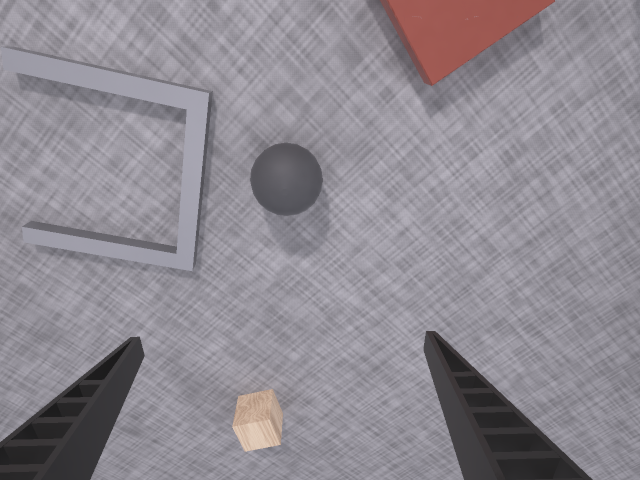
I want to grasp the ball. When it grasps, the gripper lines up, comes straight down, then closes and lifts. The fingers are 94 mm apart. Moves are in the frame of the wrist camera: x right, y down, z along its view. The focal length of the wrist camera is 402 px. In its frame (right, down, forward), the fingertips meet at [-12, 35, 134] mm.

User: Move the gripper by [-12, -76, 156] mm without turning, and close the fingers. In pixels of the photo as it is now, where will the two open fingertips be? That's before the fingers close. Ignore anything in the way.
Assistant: [221, 182] and [352, 181]

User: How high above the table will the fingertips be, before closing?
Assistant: 30 mm

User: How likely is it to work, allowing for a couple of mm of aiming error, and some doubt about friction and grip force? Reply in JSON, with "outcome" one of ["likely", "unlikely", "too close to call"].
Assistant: {"outcome": "likely"}

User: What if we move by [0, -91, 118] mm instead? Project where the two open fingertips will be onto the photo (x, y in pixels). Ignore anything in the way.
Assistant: [225, 150] and [375, 148]
